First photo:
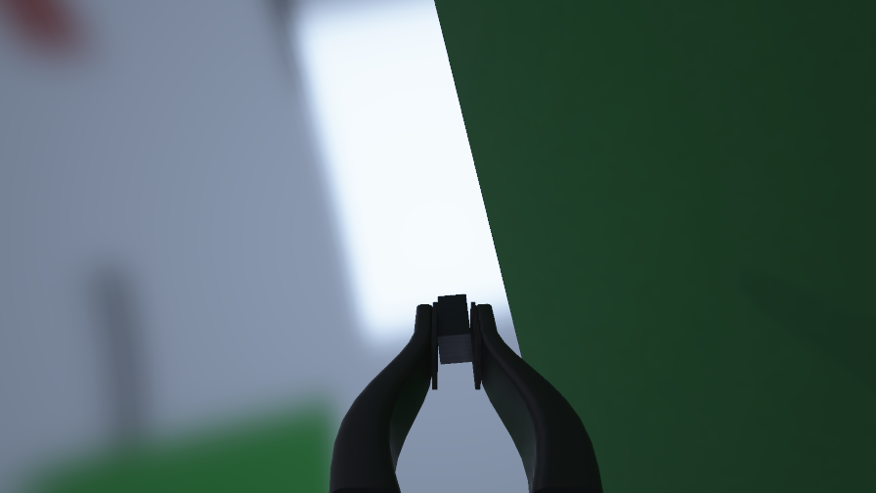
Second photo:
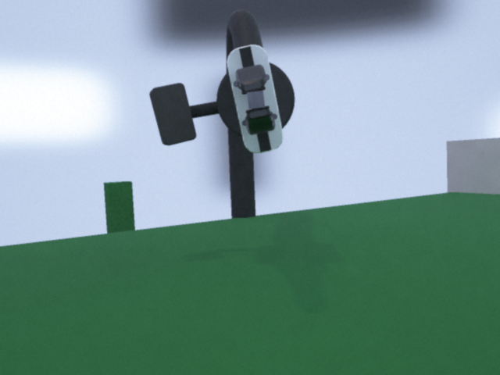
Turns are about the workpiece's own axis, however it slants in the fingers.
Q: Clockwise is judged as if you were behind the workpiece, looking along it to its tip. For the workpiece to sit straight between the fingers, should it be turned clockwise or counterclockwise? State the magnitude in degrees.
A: Clockwise, 5 degrees

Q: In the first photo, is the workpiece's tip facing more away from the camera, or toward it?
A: Away

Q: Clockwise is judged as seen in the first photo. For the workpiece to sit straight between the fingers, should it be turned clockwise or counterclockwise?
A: Clockwise
